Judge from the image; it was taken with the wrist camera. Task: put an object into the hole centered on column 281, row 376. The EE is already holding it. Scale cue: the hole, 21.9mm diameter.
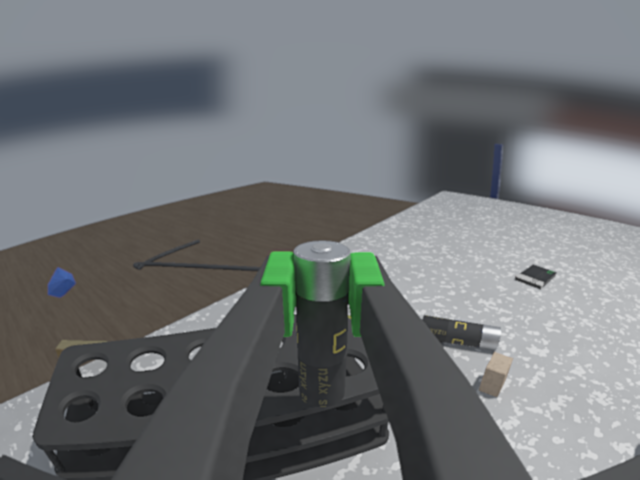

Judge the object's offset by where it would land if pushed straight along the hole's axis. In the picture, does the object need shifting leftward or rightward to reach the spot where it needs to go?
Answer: It needs shifting leftward.

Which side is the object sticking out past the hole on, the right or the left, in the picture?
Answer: right

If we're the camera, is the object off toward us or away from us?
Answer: toward us
